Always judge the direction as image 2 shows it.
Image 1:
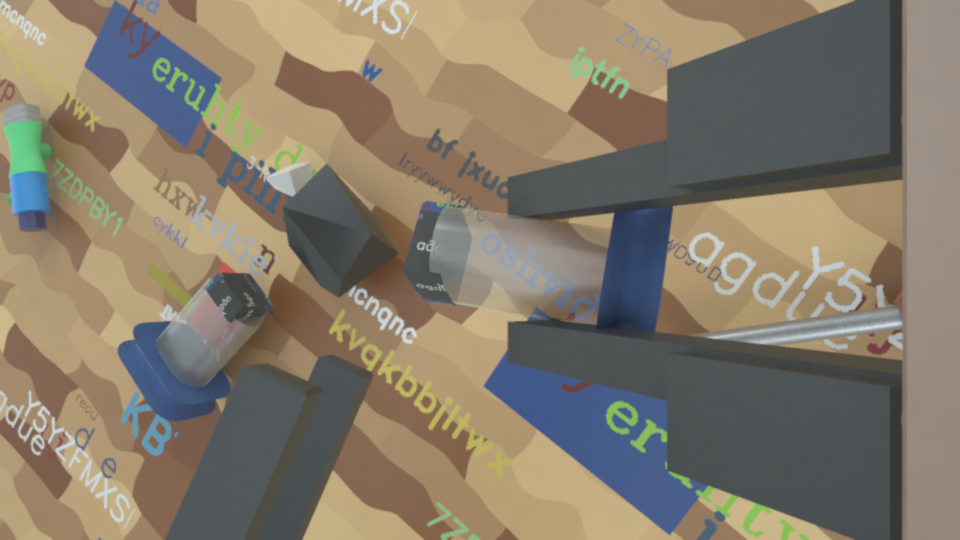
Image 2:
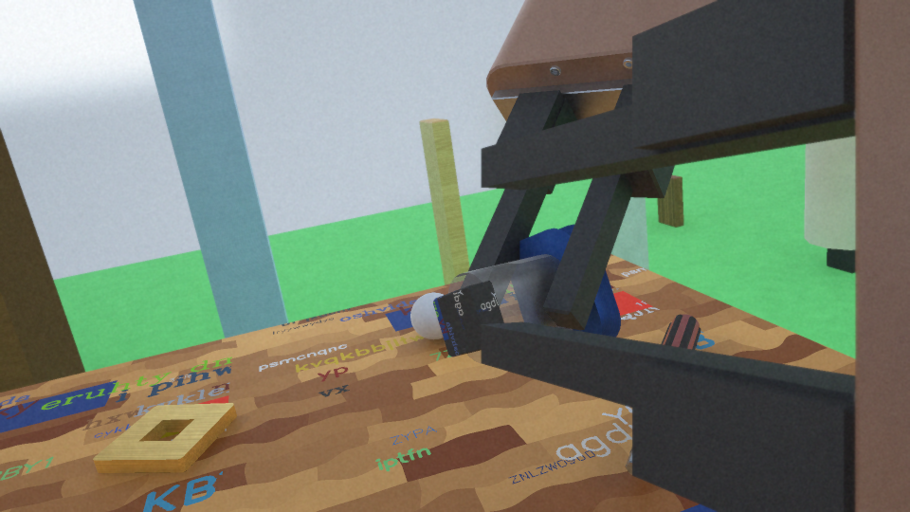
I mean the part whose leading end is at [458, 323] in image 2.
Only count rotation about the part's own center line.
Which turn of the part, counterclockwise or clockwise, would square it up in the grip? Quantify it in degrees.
23 deg clockwise

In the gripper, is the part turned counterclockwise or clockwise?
Counterclockwise
